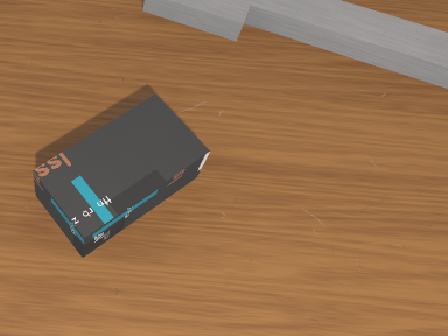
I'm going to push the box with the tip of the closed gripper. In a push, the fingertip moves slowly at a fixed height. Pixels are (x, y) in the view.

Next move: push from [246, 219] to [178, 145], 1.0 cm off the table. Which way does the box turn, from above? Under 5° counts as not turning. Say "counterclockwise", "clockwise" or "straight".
counterclockwise
